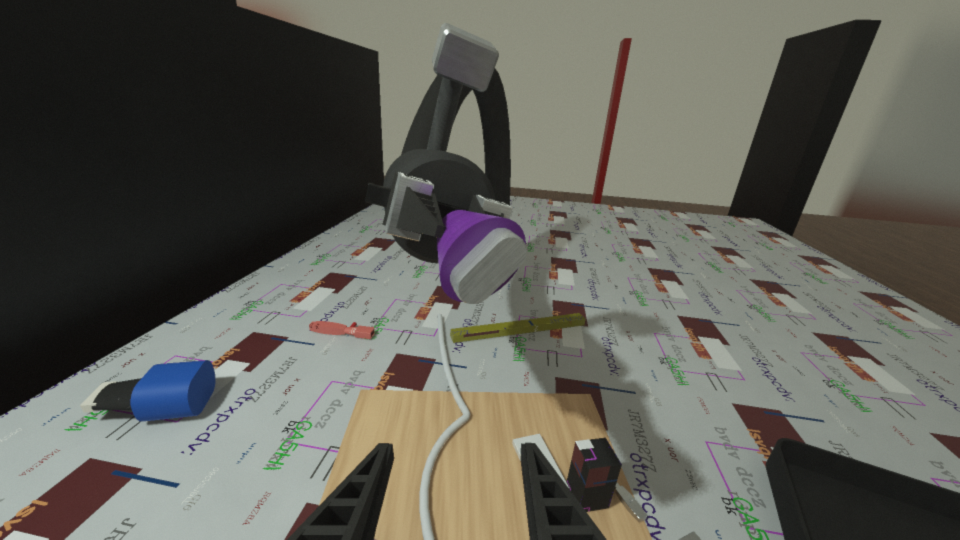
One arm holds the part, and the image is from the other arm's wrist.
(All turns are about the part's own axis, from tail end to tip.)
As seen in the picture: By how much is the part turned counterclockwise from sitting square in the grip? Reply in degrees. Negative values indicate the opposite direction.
-30
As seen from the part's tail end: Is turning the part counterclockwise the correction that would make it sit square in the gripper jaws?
no
